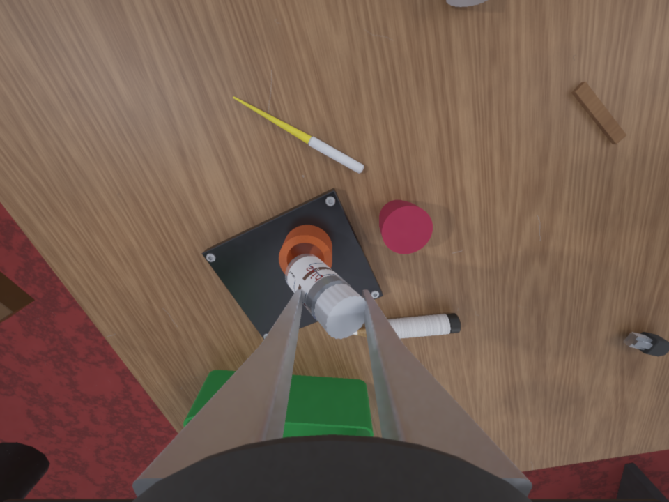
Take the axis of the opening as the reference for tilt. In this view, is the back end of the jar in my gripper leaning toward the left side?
No

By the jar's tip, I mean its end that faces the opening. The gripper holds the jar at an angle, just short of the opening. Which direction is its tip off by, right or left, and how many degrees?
Left, 29 degrees
